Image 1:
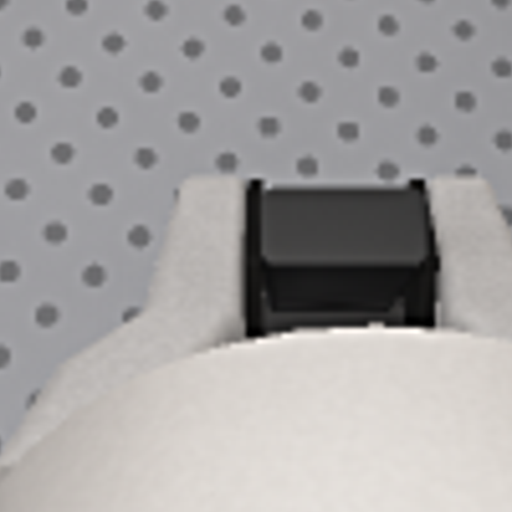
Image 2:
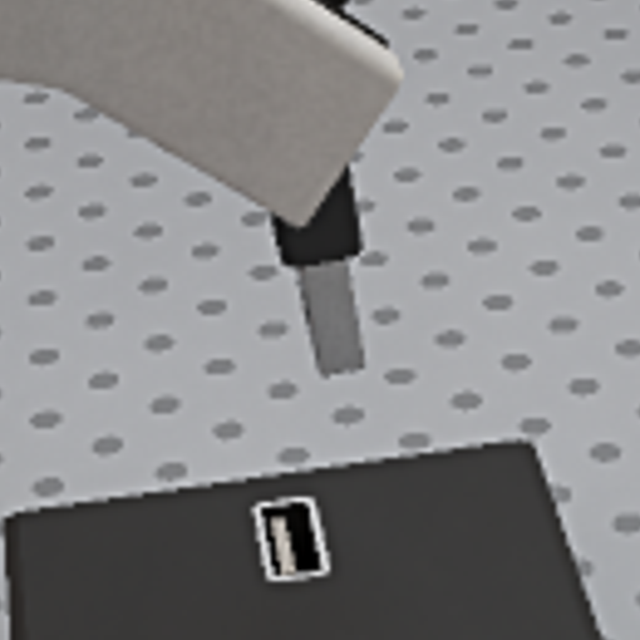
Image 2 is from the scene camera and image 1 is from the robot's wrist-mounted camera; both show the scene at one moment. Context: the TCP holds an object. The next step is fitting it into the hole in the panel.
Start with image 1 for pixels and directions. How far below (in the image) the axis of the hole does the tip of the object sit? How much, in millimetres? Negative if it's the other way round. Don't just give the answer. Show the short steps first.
Tip at [326, 297], hole at [308, 369]
Gap along the axis ≈ 21.7 mm
Pushed straight in, it lands at [309, 326]
Its miss has a component of 43.0 px toward the top of the picture
Scale that way ≈ 6.45 px/mm
Offset = 43.0 / 6.45 = 6.7 mm
Final answer: -6.7
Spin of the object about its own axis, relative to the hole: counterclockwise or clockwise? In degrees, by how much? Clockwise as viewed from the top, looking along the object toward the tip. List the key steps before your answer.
Across its tip, its midline runs from [282, 297] to [370, 297]
Matched to the hole, that would run from [282, 297] to [370, 297]
So it's rolled about 0°
Final answer: 0 degrees
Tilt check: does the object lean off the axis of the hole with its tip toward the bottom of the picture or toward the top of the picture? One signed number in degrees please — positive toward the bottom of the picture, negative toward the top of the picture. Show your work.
Tip at [326, 297]
30 mm back along its center line: [336, 257]
If it were straight, that would be at [359, 242]
The difference has a component of 15.3 px toward the bottom of the picture
At about 8.68 px/mm, that's 15.3 / 8.68 = 1.8 mm
Its top leans asin(1.8 / 30) = 3° that way, so its tip points toward the top of the picture
Final answer: -3
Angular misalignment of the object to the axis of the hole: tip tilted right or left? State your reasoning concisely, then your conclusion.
Tip at [326, 297]
30 mm back along its center line: [336, 257]
If it were straight, that would be at [359, 242]
The difference has a component of 23.3 px left
At about 8.86 px/mm, that's 23.3 / 8.86 = 2.6 mm
Its top leans asin(2.6 / 30) = 5° that way, so its tip points right
Final answer: right
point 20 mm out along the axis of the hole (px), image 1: [324, 347]
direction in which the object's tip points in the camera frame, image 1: [0.00, 0.25, 0.97]
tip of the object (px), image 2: [335, 345]
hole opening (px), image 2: [291, 538]
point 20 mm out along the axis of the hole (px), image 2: [268, 369]
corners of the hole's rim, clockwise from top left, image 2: [260, 507], [307, 501], [323, 571], [274, 578]
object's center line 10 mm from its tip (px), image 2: [318, 249]
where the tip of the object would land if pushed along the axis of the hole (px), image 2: [356, 530]
